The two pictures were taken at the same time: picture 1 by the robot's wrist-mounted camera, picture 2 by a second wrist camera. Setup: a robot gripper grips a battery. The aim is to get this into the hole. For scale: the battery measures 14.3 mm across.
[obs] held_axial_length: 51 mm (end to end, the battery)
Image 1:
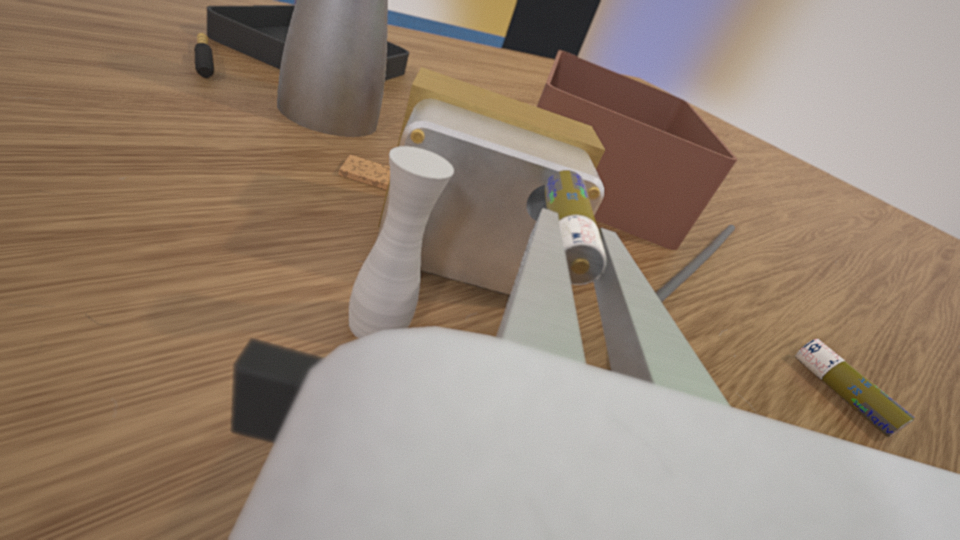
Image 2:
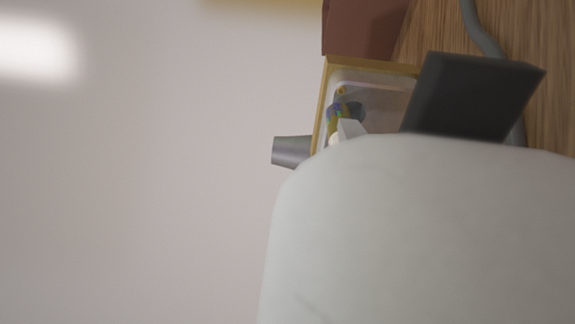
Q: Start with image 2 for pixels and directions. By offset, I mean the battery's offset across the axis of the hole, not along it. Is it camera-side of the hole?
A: Yes.

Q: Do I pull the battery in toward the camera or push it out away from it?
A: Push it out away from the camera, 6 mm.

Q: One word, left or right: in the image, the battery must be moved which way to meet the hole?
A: right

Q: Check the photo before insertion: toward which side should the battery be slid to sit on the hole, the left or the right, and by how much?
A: The right, 9 mm

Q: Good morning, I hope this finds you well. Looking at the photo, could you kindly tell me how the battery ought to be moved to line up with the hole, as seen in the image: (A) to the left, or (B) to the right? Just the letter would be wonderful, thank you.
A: B
